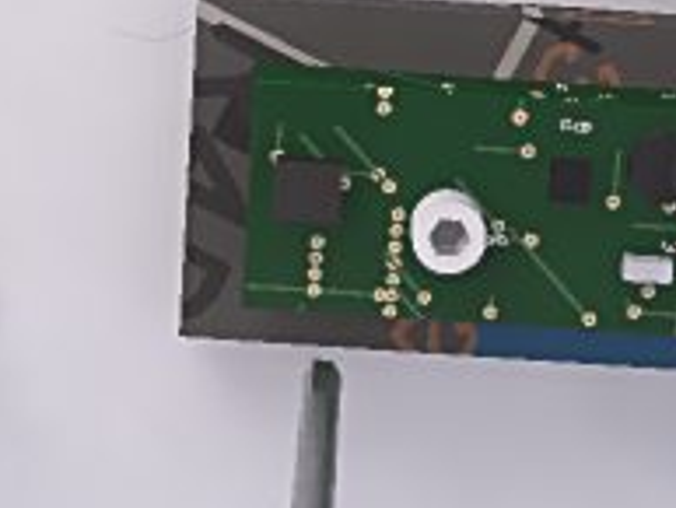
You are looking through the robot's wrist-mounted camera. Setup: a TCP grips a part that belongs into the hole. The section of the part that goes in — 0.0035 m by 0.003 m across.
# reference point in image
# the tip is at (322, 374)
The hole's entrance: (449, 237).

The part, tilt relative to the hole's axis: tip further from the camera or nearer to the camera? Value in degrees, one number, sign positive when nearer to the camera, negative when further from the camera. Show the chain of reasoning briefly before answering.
If it were straight, the part would be seen about 18° from end-on
It's seen about 18° from end-on
Its rear end leans 18 - 18 = 0°
Final answer: 0
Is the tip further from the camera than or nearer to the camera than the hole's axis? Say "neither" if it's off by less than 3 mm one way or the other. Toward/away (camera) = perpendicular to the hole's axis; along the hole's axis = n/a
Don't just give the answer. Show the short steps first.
Tip at (322, 374), hole at (449, 237)
Gap along the axis ≈ 20.3 mm
Pushed straight in, it lands at (322, 313)
Its miss has a component of 64.1 px further from the camera
Scale that way ≈ 9.56 px/mm
Offset = 64.1 / 9.56 = 6.7 mm
Final answer: Further
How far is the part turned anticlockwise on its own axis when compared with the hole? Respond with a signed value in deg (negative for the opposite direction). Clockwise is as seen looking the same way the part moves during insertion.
2
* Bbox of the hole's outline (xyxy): [428, 219, 469, 256]
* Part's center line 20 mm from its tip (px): (317, 445)
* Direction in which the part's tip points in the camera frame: [0.03, -0.32, 0.95]
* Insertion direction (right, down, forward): [0.00, -0.32, 0.95]
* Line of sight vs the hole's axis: 15°
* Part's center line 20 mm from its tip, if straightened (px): (322, 445)
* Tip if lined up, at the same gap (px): (459, 293)
